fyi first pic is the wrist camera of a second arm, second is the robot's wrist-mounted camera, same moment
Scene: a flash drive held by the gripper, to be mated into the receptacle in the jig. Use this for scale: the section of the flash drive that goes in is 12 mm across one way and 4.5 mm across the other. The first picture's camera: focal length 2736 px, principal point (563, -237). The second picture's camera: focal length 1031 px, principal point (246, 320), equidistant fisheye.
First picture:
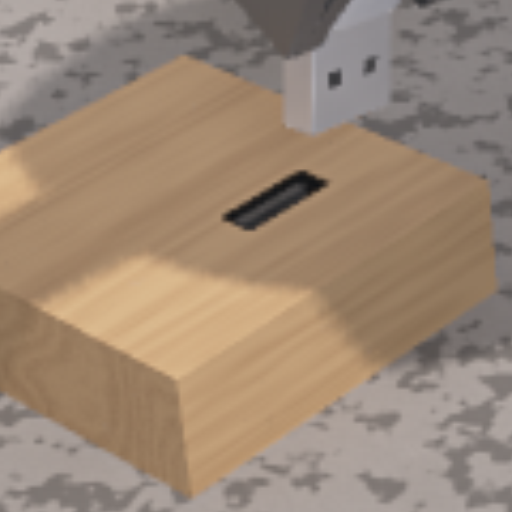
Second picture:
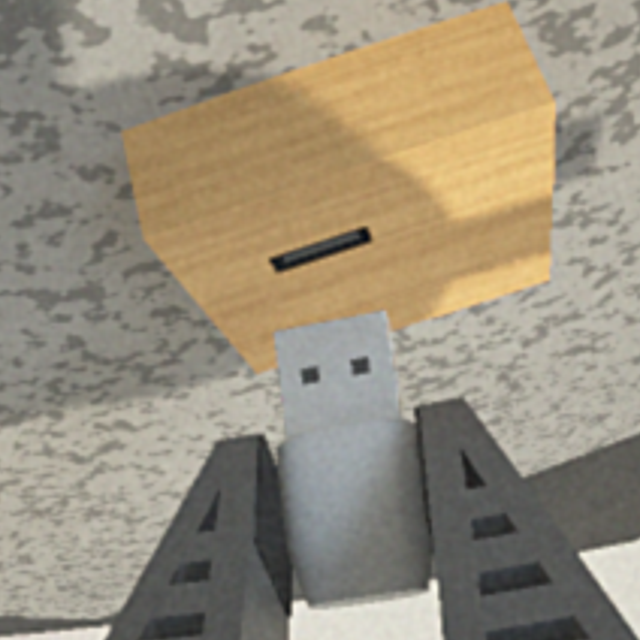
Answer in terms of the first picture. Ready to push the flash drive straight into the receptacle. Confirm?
No. Swing the flash drive's tail end 6° left and 5° closer to the camera, pivoting on its tip. Shift the flash drive 8 mm left and 8 mm farther from the camera. Then push it straight in.
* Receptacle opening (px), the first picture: (275, 200)
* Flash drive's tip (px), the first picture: (336, 115)
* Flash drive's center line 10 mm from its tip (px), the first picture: (338, 28)
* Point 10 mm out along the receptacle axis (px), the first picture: (267, 121)
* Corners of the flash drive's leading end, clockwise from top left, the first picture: (281, 125), (361, 93), (390, 105), (311, 138)
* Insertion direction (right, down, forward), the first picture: [0.05, 0.92, 0.38]
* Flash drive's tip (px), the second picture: (332, 326)
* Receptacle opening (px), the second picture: (321, 250)
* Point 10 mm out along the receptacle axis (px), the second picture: (343, 323)
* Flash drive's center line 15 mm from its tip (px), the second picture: (350, 463)
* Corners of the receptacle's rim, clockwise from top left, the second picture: (266, 258), (367, 224), (374, 242), (276, 274)
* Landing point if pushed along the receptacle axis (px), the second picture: (298, 212)
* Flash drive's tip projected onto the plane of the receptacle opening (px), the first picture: (347, 228)
